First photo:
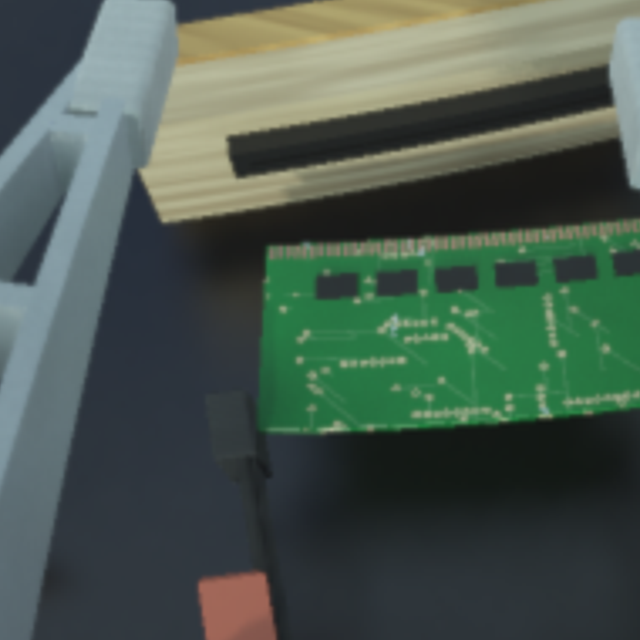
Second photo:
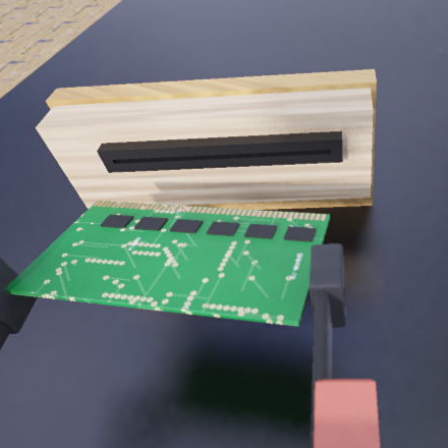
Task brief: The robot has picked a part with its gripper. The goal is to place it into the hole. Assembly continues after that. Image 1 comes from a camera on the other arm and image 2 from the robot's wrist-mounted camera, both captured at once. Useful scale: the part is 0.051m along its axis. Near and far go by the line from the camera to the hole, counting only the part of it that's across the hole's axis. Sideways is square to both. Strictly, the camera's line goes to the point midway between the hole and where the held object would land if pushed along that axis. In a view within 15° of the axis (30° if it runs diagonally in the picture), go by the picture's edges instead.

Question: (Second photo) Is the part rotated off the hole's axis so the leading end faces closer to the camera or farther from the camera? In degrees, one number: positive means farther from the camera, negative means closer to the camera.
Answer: 4
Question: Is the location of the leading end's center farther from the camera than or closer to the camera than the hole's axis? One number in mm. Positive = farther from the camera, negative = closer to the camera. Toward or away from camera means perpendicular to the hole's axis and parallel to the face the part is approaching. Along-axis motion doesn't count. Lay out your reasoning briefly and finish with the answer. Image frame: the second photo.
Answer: The second photo: leading end at (207, 208), hole at (220, 156)
The first photo: leading end at (463, 236), hole at (434, 131)
Let g be the gap along the axis, d the offset away from the second photo's camera, and s the offset to the right in the second photo
s ≈ 1.1 mm
In the second photo it looks 20.1 mm out along the axis: 0.62 g + 0.78 d = 20.1
In the first photo it looks 26.8 mm out along the axis: 0.84 g + 0.45 d + 0.29 s = 26.8
Solving: g = 30.9 mm, d = 1.2 mm
Answer: 1.2
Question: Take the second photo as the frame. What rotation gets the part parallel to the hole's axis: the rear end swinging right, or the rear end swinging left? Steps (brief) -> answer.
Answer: Leading end at (207, 208)
50 mm back along its center line: (142, 304)
If it were straight, that would be at (175, 320)
The difference has a component of 35.8 px left
At about 3.49 px/mm, that's 35.8 / 3.49 = 10.3 mm
Its rear end leans asin(10.3 / 50) = 12° that way, so its leading end points right
Answer: right
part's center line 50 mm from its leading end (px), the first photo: (478, 417)
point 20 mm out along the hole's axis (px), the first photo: (451, 197)
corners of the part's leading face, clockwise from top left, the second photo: (102, 200), (323, 213), (323, 217), (104, 203)
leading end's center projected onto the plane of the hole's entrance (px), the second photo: (221, 159)
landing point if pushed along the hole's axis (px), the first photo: (436, 134)
